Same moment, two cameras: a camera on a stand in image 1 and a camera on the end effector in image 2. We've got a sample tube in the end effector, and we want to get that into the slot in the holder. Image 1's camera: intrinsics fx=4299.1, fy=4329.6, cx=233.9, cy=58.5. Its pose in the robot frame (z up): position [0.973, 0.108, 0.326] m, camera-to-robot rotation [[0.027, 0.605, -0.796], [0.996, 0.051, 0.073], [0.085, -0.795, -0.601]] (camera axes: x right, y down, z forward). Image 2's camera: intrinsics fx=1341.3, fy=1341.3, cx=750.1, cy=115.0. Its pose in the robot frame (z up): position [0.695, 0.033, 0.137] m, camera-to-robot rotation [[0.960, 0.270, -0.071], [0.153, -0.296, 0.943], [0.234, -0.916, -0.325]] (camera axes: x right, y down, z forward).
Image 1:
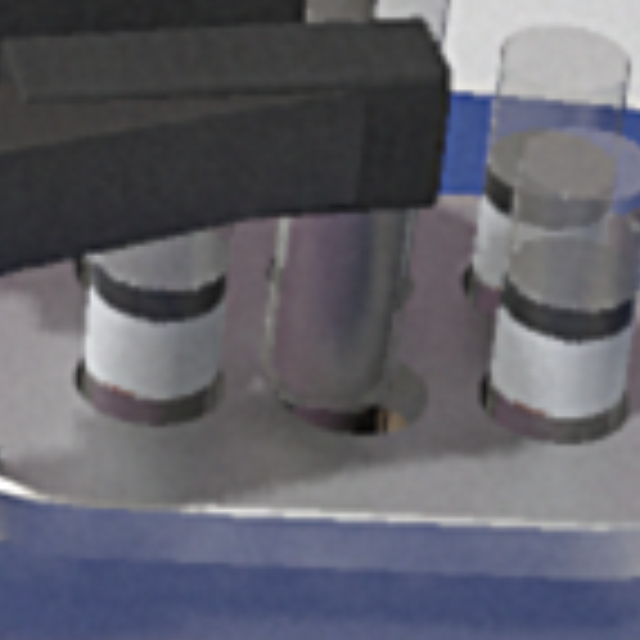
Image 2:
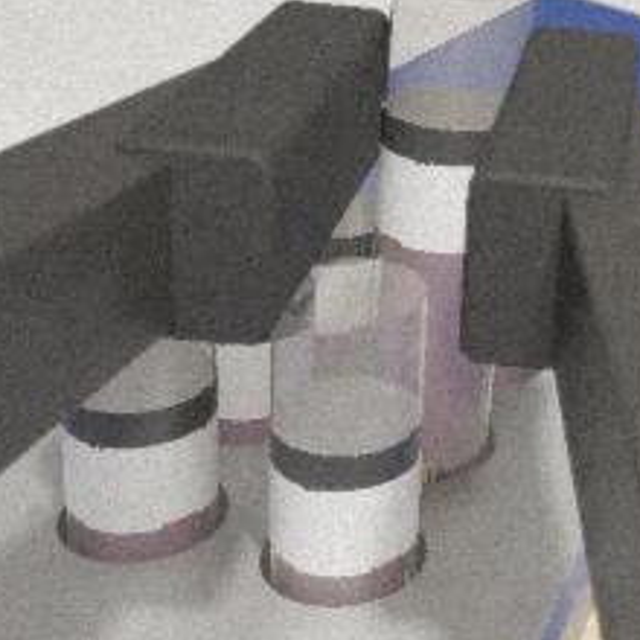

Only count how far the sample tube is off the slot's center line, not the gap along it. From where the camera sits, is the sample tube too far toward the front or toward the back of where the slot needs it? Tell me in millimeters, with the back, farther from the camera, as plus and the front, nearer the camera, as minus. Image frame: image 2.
-3 mm

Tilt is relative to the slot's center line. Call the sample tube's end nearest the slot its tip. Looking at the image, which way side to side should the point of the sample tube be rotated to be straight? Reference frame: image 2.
Right

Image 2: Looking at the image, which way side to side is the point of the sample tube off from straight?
Left

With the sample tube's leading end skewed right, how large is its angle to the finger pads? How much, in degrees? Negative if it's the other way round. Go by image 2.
-2
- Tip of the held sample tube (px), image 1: (326, 378)
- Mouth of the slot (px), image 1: (353, 390)
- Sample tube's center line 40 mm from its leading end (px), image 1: (376, 24)
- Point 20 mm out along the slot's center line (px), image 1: (373, 215)
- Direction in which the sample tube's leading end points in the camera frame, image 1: [-0.10, 0.84, 0.53]
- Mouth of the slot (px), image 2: (426, 441)
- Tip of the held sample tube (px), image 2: (422, 441)
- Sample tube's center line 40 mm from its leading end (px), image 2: (456, 73)
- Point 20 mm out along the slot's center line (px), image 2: (433, 269)
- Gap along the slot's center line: 2 mm
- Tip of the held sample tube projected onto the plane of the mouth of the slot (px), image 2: (421, 456)
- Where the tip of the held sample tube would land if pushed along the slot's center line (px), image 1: (324, 393)

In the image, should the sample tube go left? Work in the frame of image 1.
No

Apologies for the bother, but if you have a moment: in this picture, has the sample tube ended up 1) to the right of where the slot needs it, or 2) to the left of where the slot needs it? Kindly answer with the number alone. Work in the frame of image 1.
2
